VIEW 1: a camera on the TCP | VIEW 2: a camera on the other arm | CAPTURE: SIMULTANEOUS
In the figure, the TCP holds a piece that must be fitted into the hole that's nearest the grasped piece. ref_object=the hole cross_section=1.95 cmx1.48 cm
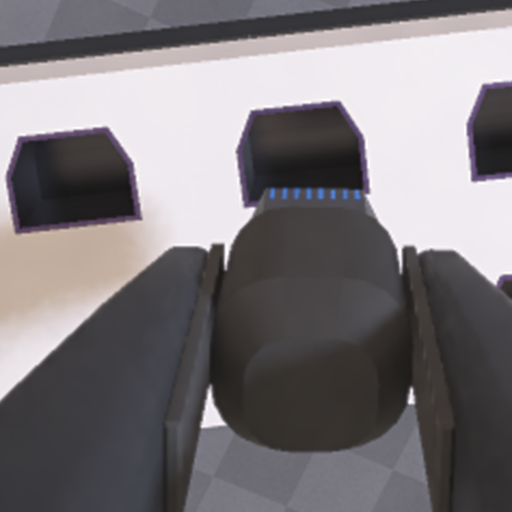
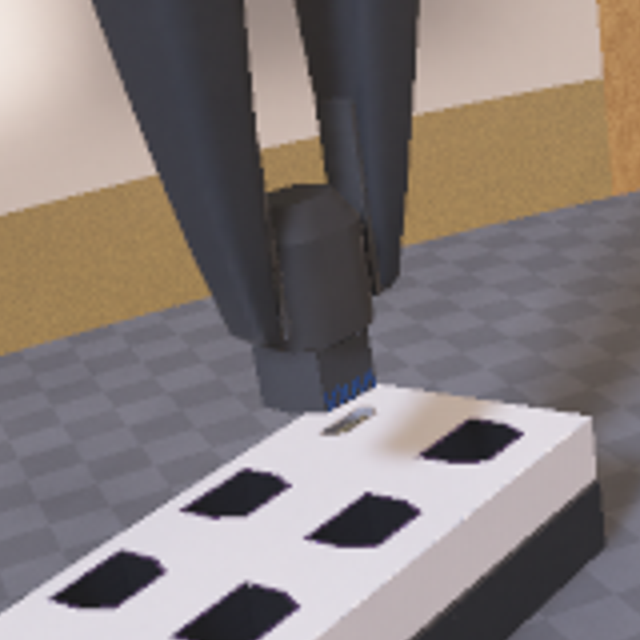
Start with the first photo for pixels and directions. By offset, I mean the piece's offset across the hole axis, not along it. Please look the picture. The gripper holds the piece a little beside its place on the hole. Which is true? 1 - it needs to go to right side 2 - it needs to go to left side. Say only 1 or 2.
2

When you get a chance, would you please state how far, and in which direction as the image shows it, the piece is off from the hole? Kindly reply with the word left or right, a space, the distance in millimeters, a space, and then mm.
right 2.7 mm

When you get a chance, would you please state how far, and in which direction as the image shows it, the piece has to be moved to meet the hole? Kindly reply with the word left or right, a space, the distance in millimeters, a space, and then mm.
left 2.7 mm

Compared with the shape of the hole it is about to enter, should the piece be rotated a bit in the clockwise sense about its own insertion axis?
No

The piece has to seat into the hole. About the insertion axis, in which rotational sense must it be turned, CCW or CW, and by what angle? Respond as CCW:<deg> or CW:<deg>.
CCW:8

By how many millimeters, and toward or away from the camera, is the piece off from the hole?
2.9 mm away from the camera.

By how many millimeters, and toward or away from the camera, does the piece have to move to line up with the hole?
2.9 mm toward the camera.
